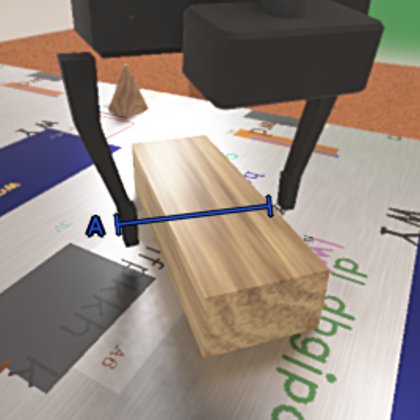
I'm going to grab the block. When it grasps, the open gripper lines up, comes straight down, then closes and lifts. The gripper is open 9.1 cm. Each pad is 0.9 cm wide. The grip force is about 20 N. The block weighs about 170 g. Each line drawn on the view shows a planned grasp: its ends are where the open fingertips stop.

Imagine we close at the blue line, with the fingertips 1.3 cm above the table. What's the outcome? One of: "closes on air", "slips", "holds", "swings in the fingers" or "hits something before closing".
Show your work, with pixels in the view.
Open fingertips: [117, 224] and [269, 206]
Way in: clear.
The fingers overlap it by 2.0 cm from their tips.
Width at the pads: 5.5 cm
Once gripped, the pads press on it about 5° from head-on.
Weight: about 170 g
Center of mass: [204, 215], 0.7 cm horizontally from the middle of where it's gripped
The pads can hold that.
Answer: holds
